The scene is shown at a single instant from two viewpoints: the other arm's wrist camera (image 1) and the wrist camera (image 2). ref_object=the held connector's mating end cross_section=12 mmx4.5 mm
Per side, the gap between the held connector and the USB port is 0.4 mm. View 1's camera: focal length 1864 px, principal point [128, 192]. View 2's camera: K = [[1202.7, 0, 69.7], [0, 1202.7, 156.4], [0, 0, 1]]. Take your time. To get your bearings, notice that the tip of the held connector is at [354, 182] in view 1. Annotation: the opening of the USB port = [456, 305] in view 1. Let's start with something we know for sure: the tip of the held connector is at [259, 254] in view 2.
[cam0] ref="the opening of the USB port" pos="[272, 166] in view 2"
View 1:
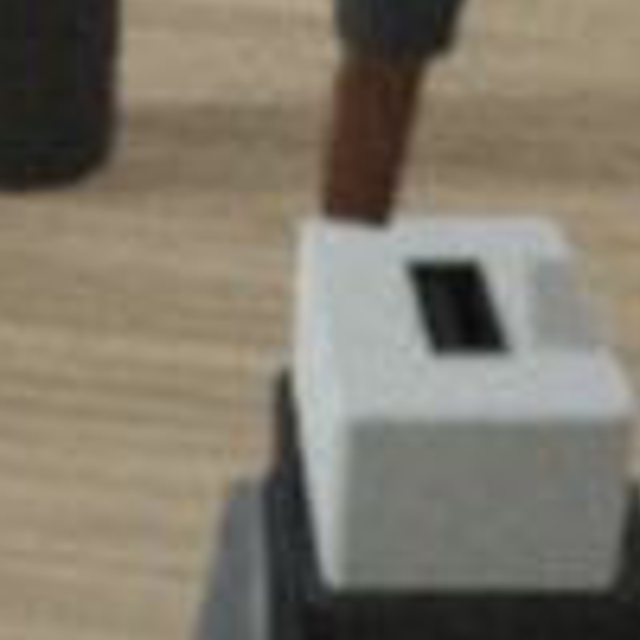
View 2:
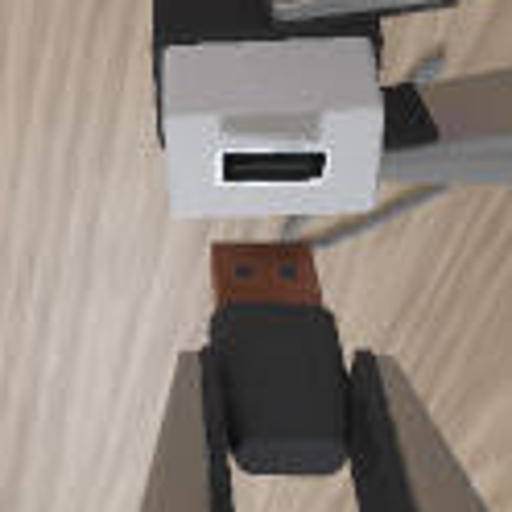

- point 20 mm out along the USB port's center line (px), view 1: [482, 21]
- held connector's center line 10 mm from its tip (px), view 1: [384, 43]
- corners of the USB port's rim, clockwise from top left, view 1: [403, 258], [479, 258], [513, 356], [430, 356]
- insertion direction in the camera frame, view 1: [0.00, 0.89, 0.45]
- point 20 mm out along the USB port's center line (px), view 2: [283, 293]
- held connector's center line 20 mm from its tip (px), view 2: [278, 376]
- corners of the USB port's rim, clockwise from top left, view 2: [219, 153], [326, 149], [324, 179], [220, 183]
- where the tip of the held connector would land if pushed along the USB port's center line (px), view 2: [255, 205]
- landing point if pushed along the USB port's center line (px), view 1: [348, 290]

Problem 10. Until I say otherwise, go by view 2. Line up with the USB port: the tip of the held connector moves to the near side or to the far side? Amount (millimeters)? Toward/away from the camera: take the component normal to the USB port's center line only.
6.8 mm to the near side

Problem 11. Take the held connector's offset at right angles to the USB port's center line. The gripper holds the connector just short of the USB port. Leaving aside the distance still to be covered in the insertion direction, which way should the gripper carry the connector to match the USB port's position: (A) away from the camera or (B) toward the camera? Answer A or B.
B

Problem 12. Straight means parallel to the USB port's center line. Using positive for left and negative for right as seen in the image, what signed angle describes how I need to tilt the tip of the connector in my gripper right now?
-3°

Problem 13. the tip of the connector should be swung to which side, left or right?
right

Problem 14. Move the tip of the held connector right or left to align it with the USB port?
right

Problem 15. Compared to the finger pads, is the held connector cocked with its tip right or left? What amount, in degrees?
0°

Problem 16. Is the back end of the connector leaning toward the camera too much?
Yes

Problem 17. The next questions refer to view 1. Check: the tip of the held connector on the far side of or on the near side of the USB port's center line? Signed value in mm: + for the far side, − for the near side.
0.8
